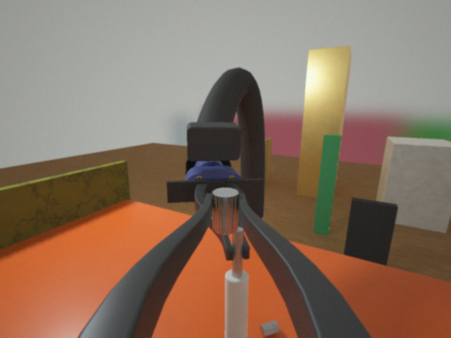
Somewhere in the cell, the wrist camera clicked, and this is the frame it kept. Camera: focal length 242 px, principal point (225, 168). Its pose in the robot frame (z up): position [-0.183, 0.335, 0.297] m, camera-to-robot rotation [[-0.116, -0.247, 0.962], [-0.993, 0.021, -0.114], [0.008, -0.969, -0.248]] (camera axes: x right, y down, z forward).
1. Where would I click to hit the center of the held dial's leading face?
(225, 228)

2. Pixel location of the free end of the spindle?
(237, 229)

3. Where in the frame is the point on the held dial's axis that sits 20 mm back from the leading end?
(225, 195)

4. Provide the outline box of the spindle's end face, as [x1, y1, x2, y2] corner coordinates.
[231, 226, 243, 231]

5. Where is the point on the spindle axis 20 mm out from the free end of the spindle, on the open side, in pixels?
(238, 195)

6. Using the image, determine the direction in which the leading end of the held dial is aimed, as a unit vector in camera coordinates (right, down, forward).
[0.00, 0.96, 0.28]

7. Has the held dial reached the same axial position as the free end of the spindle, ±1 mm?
Yes

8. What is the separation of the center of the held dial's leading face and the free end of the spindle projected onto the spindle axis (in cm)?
0.1 cm

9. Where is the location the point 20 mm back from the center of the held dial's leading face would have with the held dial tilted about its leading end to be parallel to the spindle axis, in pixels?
(225, 194)

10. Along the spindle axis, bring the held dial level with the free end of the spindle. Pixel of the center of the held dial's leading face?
(225, 229)

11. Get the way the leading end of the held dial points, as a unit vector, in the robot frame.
[0.04, -0.01, -1.00]

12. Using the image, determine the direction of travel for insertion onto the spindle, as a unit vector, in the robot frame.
[-0.08, 0.00, -1.00]

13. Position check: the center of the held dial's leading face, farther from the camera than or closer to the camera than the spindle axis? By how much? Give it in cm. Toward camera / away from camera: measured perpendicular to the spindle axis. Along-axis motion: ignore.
Closer, 0.1 cm

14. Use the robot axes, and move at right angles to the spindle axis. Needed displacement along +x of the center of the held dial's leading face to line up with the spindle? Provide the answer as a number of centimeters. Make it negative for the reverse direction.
0.0
